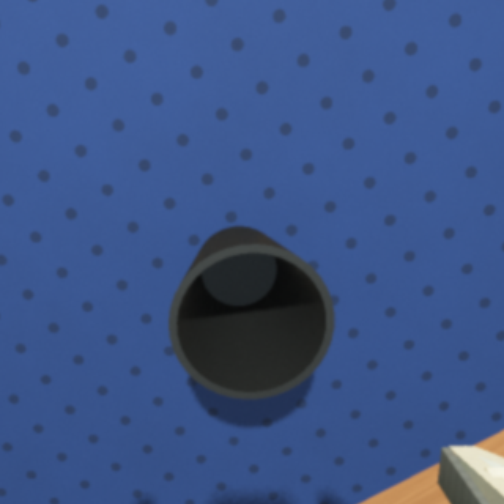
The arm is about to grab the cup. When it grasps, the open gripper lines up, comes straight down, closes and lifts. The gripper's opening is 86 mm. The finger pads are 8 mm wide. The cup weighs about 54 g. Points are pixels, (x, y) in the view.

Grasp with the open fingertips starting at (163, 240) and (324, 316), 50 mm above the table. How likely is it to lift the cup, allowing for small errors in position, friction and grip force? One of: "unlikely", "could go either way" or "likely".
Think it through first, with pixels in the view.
Way in: clear.
The fingers overlap it by 36 mm from their tips.
Width at the pads: 66 mm
Once gripped, the pads press on it head-on.
Weight: about 54 g
Center of mass: (243, 291), 8 mm horizontally from the middle of where it's gripped
The pads can hold that.
Answer: likely
